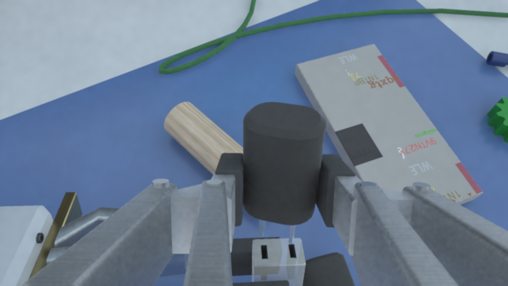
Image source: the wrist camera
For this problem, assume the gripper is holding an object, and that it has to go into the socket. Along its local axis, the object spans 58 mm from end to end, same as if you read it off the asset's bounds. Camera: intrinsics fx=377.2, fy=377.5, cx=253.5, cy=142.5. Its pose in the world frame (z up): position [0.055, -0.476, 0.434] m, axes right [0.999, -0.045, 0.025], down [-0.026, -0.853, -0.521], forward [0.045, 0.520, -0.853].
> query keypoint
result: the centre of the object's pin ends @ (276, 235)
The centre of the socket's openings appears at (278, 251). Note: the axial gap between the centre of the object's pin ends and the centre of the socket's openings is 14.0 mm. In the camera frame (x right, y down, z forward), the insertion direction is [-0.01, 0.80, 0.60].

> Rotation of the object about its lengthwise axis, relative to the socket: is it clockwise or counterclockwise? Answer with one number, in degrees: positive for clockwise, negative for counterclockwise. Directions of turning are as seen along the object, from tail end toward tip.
18

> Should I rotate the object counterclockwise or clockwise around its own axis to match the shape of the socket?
counterclockwise

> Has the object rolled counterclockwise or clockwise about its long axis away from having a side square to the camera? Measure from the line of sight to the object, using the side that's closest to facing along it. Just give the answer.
clockwise

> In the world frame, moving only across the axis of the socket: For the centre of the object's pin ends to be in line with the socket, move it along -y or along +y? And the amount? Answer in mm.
2 mm +y

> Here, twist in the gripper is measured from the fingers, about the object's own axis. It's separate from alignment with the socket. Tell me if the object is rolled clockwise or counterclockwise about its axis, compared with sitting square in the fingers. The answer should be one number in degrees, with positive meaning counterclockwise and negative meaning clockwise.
-15

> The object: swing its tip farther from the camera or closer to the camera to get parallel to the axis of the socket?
farther

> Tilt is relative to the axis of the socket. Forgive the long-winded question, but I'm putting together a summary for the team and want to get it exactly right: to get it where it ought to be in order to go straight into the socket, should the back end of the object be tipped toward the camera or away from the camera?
Toward

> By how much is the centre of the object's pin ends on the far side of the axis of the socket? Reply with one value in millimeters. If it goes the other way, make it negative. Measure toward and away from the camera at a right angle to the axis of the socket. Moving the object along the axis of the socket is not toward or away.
-3

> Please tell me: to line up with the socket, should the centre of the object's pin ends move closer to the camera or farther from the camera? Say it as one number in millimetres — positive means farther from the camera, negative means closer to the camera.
3

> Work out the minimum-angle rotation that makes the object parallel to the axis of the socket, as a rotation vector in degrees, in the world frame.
[4, 0, 0]

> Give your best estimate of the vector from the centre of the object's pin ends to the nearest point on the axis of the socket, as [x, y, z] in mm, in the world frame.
[1.6, 2.2, -0.9]

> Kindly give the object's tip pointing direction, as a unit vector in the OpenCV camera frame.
[-0.02, 0.84, 0.54]

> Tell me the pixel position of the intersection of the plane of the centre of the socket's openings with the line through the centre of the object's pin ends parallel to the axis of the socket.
(275, 256)
